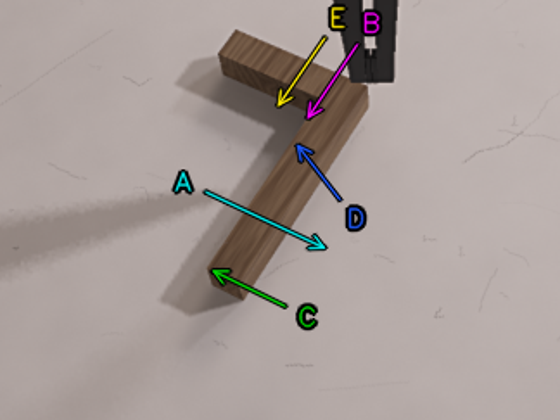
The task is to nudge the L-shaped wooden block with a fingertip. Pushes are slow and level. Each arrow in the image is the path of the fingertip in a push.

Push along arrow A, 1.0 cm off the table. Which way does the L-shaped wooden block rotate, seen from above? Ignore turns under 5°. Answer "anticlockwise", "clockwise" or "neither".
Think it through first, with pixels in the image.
The push goes from [205, 192] to [324, 247].
In the image, it goes mostly right.
The center of mass is at [287, 145].
The push's line passes below the center of mass.
Pushing right, below the center of mass, turns it counterclockwise.
Answer: anticlockwise
